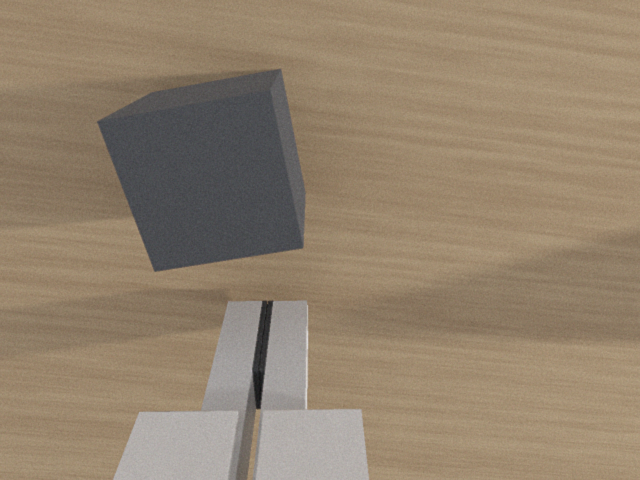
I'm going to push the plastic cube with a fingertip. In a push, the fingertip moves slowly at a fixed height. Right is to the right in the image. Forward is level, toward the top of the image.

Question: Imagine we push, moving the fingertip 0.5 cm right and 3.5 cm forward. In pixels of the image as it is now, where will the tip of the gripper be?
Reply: [281, 199]

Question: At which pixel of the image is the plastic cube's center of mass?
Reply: [221, 164]

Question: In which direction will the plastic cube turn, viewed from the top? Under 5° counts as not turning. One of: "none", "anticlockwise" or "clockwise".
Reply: anticlockwise

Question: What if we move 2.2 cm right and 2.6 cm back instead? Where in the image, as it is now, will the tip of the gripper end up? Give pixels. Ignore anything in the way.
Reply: [346, 388]

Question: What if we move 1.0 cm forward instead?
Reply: [267, 287]
